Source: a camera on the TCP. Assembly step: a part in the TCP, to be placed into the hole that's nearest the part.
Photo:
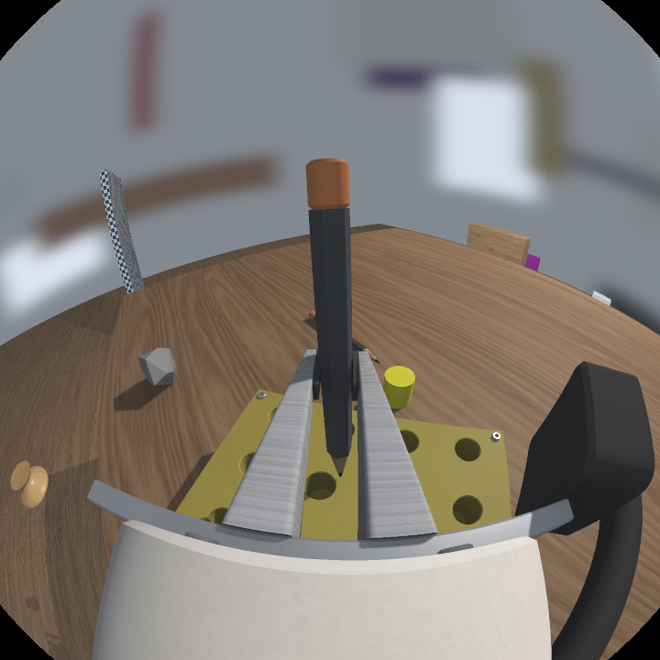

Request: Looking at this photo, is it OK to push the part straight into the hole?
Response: Not yet. Tilt the part's upper end 5.1° nearer to the camera, pivoting on its bottom. Shift the part 9.8 mm to the left and 3.1 mm nearer to the camera. Then guide it straight in.
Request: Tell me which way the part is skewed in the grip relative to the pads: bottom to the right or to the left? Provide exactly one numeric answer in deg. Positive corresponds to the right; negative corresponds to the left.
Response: 3.6
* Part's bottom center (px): (340, 476)
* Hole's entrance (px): (319, 485)
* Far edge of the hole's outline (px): (318, 471)
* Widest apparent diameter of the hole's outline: 32 px
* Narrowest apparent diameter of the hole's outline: 27 px
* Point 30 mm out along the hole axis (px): (314, 452)
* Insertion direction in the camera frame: [0.03, 0.84, 0.54]
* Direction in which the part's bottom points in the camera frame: [0.04, 0.88, 0.47]
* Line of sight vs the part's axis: 31.3°
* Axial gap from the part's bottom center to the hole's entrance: 1.9 mm
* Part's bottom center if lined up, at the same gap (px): (319, 483)
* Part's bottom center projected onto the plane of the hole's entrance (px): (340, 477)
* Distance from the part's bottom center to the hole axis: 10.3 mm
